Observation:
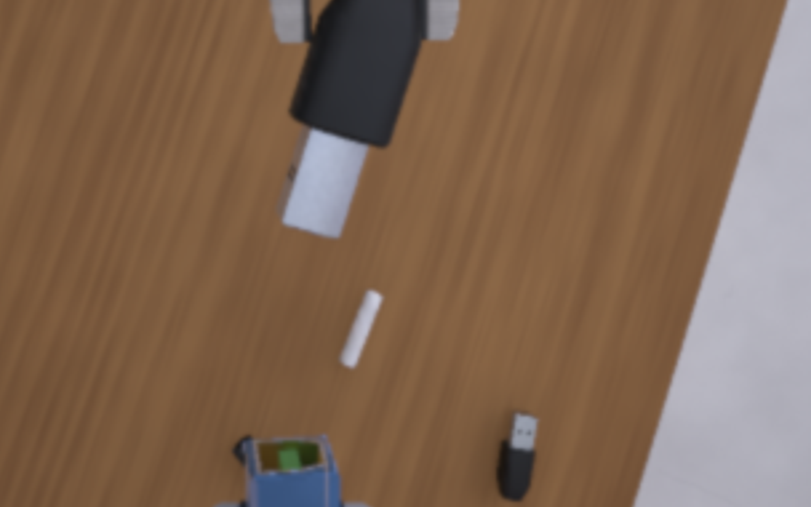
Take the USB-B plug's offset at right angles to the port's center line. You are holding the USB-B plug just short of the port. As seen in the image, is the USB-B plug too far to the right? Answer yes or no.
Yes
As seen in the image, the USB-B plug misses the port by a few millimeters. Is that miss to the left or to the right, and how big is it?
To the right, 3 mm
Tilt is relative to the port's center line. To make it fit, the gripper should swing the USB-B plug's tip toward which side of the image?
Right
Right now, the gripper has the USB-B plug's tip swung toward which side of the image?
Left
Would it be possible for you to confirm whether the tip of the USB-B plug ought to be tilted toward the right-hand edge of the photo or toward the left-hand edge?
It ought to be tilted toward the right-hand edge.
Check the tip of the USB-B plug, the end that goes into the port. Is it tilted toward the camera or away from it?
Toward the camera
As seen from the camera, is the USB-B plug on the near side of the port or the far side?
far
